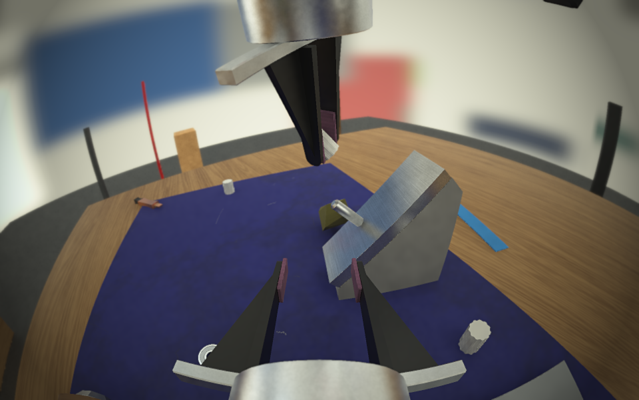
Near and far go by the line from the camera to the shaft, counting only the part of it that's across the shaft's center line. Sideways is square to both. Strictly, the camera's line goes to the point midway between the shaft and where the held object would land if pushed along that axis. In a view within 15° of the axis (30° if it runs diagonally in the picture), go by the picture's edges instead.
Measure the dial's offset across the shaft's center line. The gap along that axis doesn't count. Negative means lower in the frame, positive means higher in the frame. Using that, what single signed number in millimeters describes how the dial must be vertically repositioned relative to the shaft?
-22.8 mm
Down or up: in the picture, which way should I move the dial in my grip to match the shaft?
down
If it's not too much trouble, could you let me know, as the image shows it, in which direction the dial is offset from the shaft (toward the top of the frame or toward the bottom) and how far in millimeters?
Toward the top of the frame, 22.8 mm
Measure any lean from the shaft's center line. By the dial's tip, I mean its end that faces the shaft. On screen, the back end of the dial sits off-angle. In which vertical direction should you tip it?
Down
